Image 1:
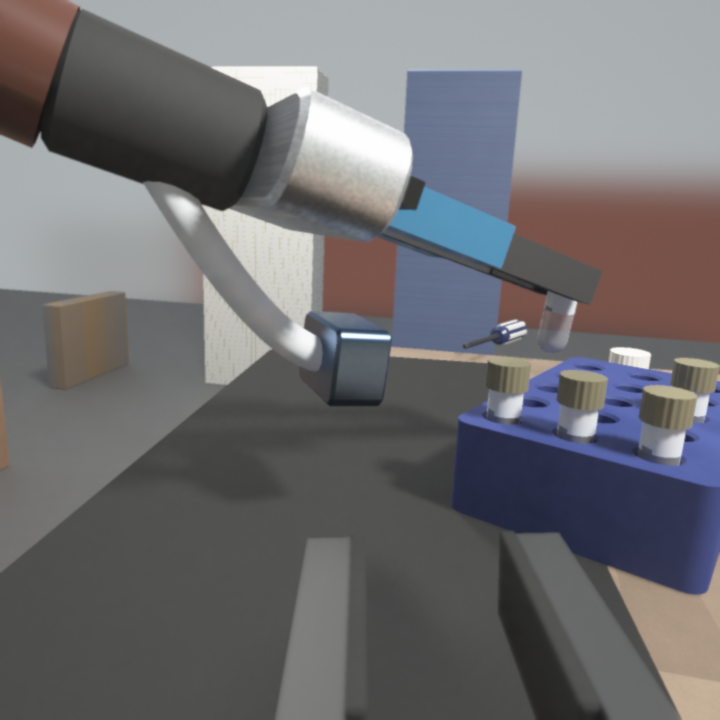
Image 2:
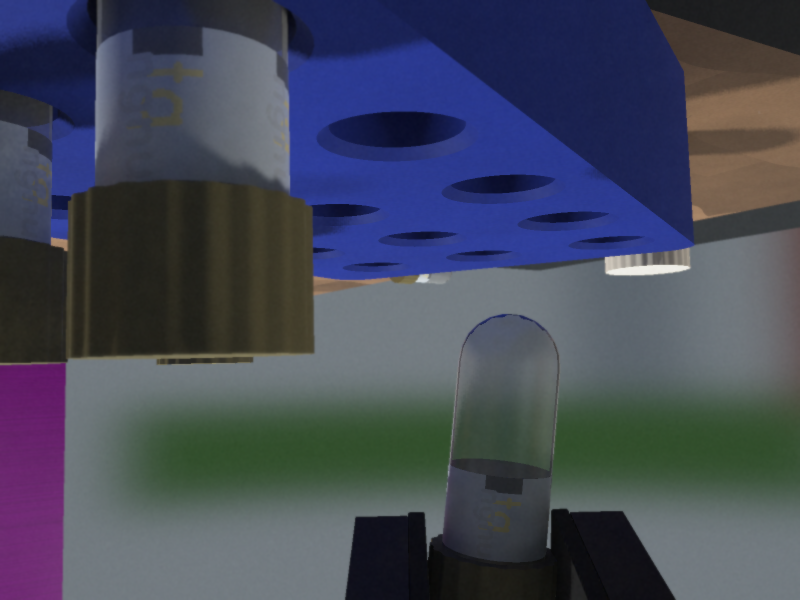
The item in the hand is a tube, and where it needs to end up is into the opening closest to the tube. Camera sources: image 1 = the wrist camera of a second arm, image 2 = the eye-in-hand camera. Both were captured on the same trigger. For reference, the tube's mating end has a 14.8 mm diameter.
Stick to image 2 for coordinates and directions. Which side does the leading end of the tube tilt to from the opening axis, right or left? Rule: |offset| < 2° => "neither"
Right
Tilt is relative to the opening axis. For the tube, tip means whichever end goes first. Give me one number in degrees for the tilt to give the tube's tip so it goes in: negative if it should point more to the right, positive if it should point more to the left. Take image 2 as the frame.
+6.9°
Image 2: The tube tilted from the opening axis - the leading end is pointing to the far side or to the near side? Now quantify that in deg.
Near side, 1.0°
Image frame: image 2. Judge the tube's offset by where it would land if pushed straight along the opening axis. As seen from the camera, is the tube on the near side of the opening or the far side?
near
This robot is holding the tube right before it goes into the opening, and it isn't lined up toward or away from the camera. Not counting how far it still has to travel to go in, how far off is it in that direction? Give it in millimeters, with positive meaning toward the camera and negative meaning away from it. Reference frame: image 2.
+5 mm
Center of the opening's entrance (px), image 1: (552, 387)
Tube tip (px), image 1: (549, 352)
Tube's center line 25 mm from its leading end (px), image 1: (560, 305)
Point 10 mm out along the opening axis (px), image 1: (555, 369)
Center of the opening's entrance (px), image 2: (502, 190)
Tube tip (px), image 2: (513, 314)
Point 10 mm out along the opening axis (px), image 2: (505, 253)
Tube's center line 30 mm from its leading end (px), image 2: (495, 521)
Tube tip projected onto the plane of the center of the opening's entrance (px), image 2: (508, 182)
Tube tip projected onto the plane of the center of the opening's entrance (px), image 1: (544, 388)
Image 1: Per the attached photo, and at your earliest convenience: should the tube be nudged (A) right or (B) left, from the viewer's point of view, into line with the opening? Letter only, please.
A
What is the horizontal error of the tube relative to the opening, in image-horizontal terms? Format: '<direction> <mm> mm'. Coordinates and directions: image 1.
left 4 mm
